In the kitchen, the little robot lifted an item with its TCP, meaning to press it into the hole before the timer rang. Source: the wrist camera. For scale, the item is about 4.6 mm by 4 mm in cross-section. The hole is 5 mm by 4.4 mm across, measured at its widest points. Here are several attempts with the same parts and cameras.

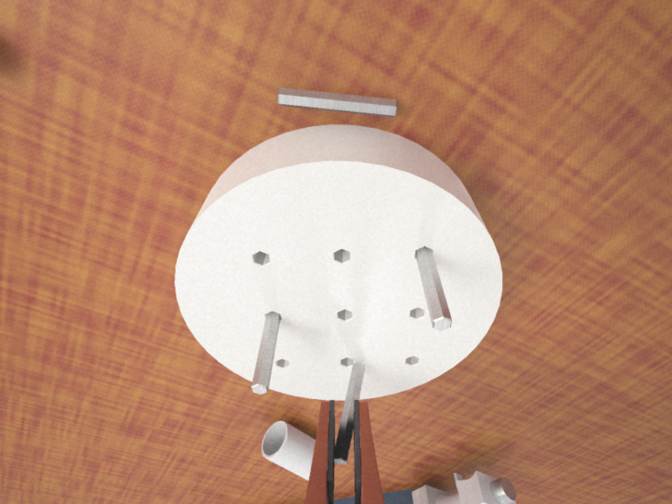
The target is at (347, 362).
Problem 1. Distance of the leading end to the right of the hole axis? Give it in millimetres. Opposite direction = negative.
3.9
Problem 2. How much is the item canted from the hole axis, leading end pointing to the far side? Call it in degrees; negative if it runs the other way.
-5.9
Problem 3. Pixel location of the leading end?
(359, 365)
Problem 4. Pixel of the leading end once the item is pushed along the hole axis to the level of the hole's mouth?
(358, 362)

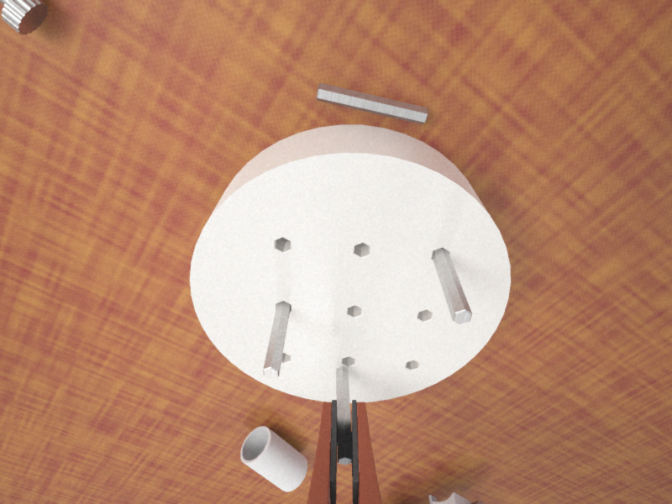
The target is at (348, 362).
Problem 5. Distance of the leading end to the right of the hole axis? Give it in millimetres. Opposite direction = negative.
-2.2
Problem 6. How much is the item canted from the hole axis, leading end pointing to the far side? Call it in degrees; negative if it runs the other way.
-2.3
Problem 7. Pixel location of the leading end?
(341, 370)
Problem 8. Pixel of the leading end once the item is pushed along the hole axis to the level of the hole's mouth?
(342, 366)

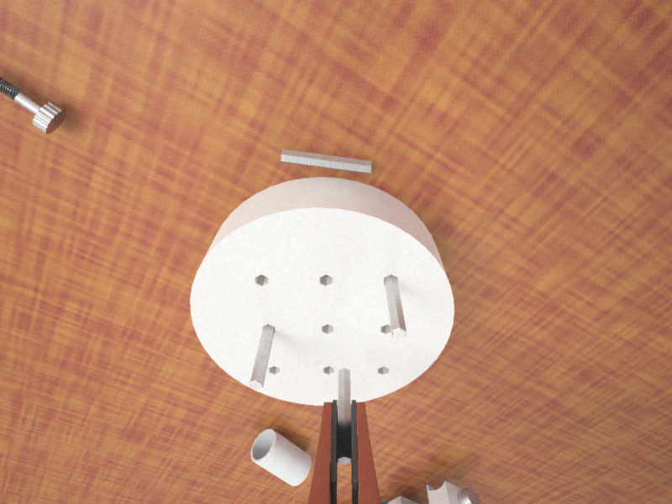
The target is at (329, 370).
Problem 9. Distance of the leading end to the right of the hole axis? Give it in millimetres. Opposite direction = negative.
5.6
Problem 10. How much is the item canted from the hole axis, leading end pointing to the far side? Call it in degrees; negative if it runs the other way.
0.0
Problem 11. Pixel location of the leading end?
(344, 371)
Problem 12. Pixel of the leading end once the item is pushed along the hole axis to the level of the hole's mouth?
(344, 336)

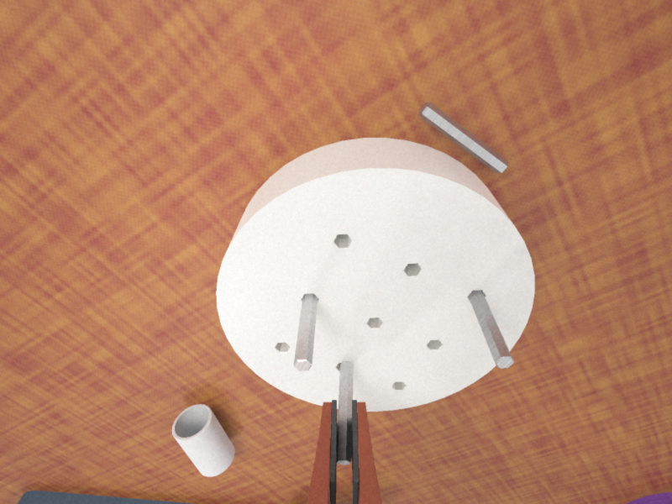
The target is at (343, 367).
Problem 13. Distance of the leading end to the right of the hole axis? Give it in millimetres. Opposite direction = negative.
1.3
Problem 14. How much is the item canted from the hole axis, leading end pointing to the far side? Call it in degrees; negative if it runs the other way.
-11.6
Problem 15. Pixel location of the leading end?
(346, 363)
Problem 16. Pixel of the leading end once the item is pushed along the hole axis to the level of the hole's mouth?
(346, 362)

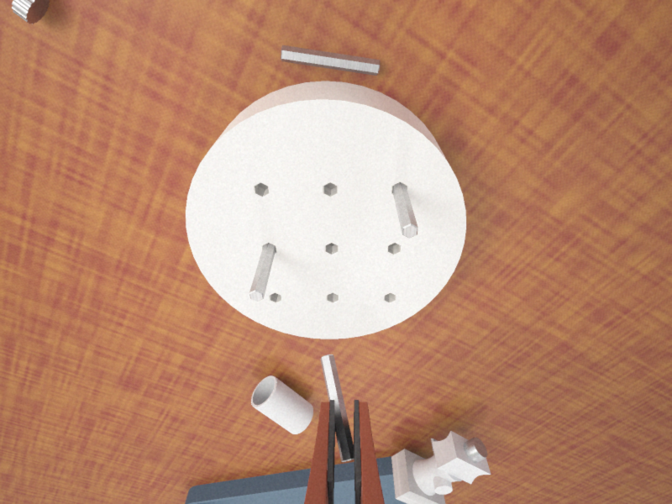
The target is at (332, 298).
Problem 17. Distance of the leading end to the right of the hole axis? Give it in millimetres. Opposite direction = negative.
-1.2
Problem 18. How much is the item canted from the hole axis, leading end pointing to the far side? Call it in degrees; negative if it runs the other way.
-28.1
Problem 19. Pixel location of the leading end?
(326, 356)
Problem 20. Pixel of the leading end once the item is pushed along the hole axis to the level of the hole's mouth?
(329, 298)

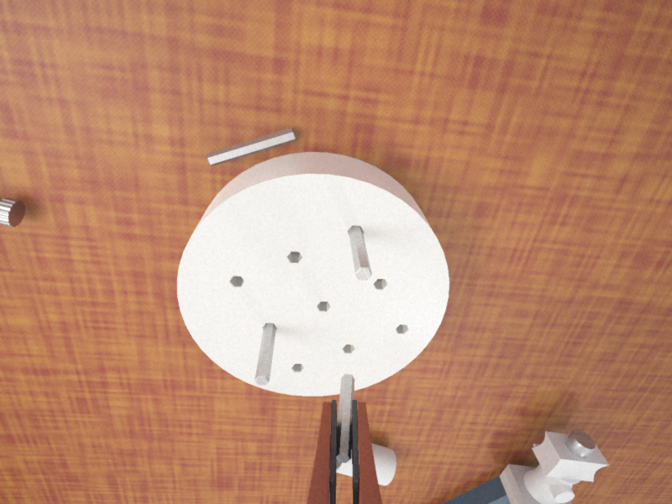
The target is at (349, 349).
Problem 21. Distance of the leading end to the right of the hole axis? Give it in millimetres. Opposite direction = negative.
-1.4
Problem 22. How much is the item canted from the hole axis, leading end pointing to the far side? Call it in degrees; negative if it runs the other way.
4.3
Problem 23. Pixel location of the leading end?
(348, 377)
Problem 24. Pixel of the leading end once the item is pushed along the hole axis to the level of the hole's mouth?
(344, 342)

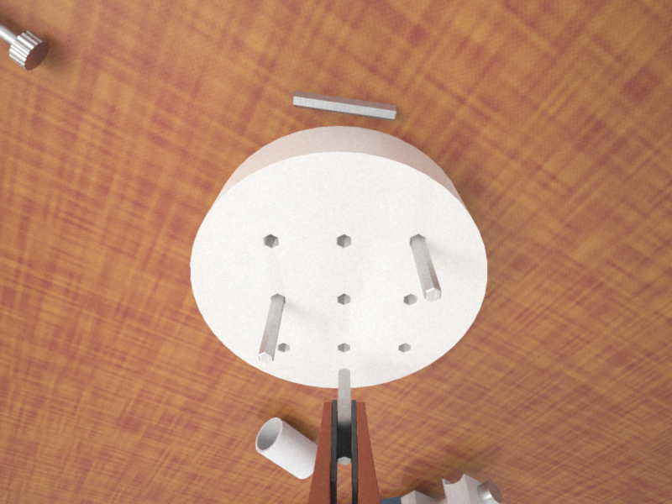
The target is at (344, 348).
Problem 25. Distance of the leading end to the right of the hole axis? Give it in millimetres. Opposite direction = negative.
0.0
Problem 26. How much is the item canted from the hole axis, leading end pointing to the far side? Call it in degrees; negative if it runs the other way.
0.0
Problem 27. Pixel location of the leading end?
(344, 371)
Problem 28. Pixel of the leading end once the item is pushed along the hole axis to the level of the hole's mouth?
(344, 348)

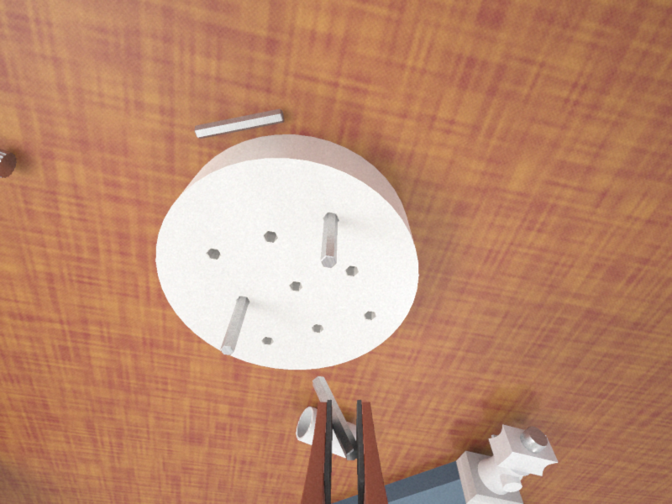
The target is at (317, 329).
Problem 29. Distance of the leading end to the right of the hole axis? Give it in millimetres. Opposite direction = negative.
1.5
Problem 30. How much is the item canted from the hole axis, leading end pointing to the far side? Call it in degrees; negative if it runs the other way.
9.7
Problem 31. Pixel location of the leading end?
(318, 380)
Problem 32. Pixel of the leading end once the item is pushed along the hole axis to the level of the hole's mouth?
(321, 323)
